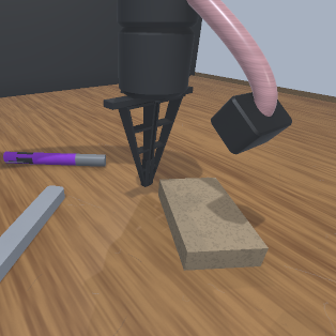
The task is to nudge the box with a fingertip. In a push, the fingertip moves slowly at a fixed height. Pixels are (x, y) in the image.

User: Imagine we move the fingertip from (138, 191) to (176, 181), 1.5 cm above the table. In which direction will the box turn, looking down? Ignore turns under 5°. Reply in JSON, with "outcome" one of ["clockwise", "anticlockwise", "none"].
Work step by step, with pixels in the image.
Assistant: In the image, it goes mostly right.
The center of mass is at (202, 216). Projected to the push's height, it's at (203, 212).
The push's line passes above the center of mass.
Pushing right, above the center of mass, turns it clockwise.
Answer: {"outcome": "clockwise"}
